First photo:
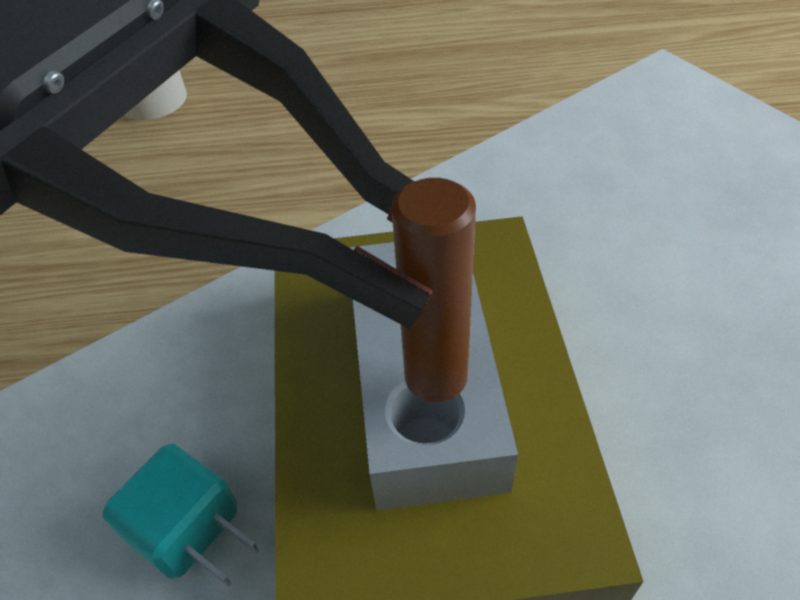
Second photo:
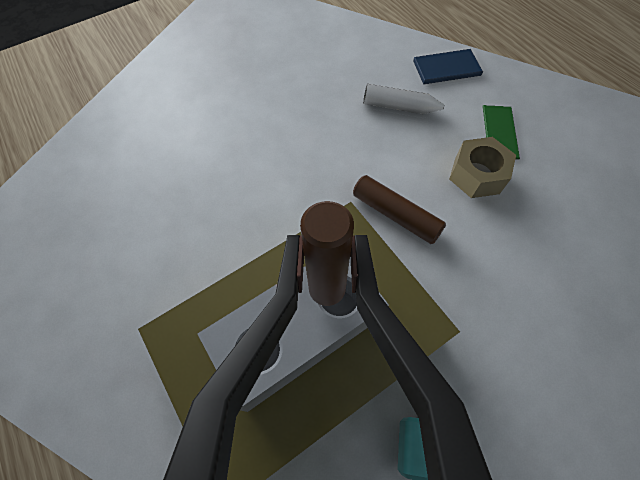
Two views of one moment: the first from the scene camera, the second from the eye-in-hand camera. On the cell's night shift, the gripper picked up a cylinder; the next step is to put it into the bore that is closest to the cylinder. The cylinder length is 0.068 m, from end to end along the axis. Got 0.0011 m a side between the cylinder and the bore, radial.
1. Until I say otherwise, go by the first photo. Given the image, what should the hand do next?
Move the cylinder 3.5 mm left and 5.2 mm toward the camera. Then guide it straight in.
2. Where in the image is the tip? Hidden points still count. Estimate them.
(436, 377)
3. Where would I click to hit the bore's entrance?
(424, 409)
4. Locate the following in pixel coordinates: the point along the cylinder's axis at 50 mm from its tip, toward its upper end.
(434, 259)
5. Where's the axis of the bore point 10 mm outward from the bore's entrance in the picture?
(424, 391)
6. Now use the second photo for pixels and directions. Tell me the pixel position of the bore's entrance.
(339, 295)
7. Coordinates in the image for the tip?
(327, 289)
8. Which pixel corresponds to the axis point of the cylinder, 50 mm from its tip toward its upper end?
(327, 245)
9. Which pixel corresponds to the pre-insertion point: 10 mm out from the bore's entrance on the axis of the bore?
(339, 289)
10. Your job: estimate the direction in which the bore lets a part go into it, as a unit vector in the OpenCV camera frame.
[0.02, 0.44, 0.90]
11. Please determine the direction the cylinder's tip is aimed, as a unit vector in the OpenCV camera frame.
[0.02, 0.44, 0.90]
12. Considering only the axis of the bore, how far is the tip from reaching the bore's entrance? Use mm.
8.6 mm
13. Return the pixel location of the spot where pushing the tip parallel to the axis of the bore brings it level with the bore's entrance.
(327, 294)
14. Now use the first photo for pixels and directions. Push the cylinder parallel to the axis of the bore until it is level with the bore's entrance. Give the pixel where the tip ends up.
(436, 393)
